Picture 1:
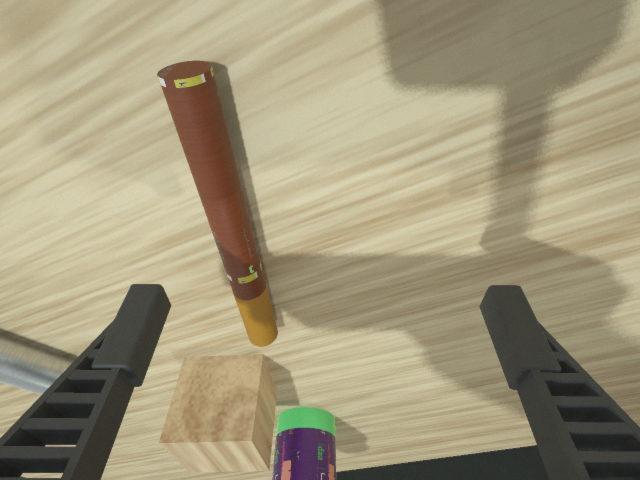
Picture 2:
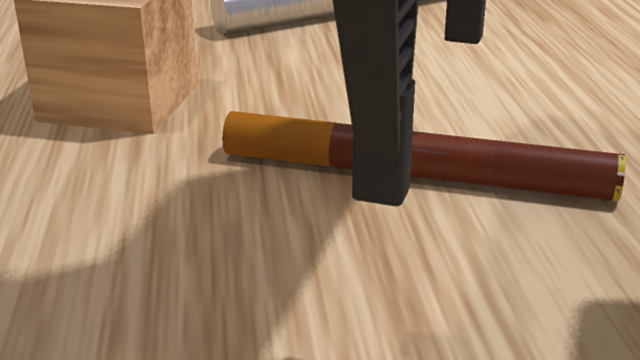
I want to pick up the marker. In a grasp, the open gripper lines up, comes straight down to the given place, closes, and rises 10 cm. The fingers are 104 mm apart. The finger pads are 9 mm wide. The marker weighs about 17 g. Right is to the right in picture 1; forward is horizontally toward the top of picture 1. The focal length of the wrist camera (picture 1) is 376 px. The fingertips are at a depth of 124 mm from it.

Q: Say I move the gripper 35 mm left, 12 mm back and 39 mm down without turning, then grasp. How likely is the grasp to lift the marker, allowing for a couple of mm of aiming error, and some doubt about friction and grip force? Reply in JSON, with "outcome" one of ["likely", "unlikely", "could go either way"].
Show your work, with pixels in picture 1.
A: Open fingertips: [121, 240] and [364, 240]
Their height above the table: 7 mm
Way in: clear.
The fingers overlap it by 9 mm from their tips.
Width at the pads: 16 mm
Once gripped, the pads press on it head-on.
Weight: about 17 g
Center of mass: [235, 241], 0 mm horizontally from the middle of where it's gripped
The pads can hold that.
Answer: {"outcome": "likely"}

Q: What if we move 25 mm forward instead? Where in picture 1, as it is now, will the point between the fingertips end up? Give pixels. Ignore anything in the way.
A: [325, 239]

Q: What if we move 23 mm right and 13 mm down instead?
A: [389, 266]

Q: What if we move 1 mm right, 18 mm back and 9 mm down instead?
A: [327, 305]

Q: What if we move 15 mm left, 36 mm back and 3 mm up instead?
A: [286, 360]

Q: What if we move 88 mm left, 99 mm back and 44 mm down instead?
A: [175, 341]

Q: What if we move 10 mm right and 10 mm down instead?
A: [353, 272]

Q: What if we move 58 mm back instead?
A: [323, 379]
